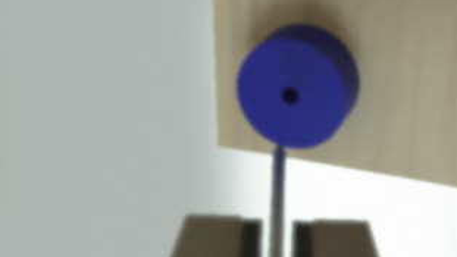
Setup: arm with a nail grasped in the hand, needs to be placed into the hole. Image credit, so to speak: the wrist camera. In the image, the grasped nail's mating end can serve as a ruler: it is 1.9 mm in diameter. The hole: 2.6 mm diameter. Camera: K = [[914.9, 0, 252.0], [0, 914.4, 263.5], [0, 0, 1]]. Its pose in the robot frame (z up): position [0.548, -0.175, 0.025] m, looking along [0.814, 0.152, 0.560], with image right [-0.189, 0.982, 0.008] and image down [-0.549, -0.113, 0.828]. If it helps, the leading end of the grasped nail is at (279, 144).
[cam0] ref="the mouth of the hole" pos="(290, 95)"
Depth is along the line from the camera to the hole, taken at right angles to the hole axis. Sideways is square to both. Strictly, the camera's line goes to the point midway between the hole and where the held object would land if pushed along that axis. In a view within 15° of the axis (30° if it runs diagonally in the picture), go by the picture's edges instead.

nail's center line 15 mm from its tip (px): (277, 198)
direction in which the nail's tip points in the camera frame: [0.04, -0.54, 0.84]
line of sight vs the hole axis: 30°
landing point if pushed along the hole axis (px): (298, 122)
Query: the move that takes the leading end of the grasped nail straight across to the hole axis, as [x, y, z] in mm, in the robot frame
[0.7, -1.0, -3.8]
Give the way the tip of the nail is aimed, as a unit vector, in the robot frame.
[0.97, 0.22, 0.03]
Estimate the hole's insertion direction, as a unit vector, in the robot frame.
[0.84, 0.54, 0.00]
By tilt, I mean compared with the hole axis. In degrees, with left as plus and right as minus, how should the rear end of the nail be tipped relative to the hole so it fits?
+15°
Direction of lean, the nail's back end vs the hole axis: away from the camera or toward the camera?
toward
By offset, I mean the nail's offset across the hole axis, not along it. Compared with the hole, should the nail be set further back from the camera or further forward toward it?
Further forward
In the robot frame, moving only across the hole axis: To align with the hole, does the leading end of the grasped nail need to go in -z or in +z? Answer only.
-z
